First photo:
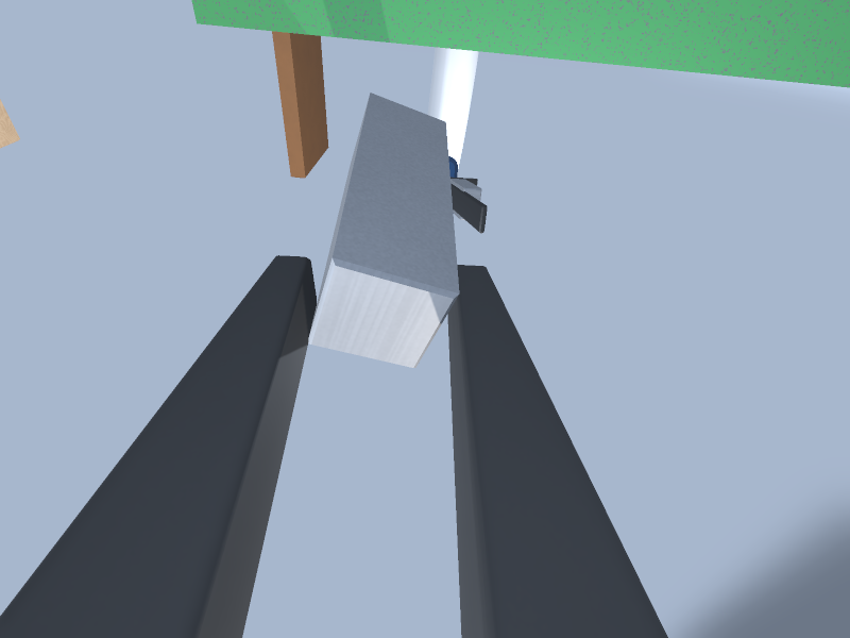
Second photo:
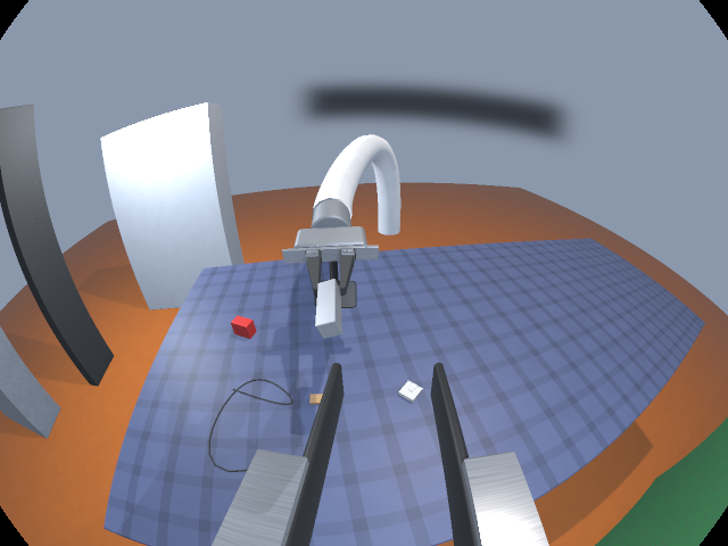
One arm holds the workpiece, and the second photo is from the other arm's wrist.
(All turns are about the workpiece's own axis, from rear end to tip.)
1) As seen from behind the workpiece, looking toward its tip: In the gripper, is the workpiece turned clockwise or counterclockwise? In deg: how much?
Clockwise, 17.0 deg
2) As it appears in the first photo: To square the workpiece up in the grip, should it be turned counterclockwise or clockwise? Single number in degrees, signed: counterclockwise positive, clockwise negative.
+17.0
